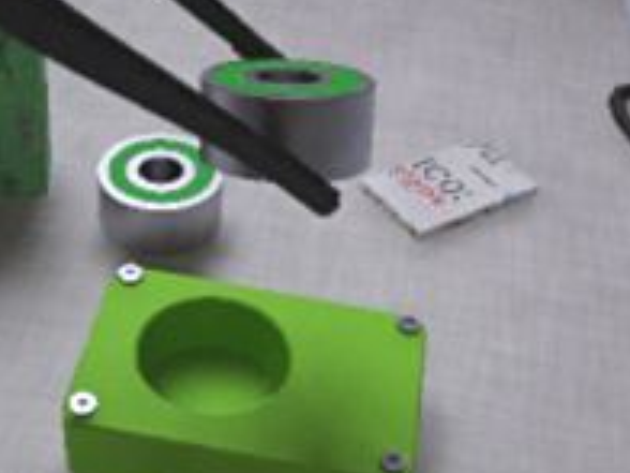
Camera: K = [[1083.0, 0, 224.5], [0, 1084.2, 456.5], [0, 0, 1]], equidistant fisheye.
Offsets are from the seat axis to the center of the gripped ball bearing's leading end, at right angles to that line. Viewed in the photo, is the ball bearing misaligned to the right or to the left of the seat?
Right
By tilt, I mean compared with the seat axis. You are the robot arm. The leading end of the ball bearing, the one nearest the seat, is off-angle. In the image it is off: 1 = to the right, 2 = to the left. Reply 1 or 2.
1
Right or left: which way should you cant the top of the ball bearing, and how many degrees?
Right, 4 degrees
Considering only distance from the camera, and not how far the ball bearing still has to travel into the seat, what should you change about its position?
Move it closer to the camera
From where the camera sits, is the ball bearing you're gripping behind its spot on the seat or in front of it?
Behind
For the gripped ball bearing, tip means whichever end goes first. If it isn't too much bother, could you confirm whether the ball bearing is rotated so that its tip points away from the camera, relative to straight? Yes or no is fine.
No
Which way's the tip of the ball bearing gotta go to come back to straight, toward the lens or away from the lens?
Away
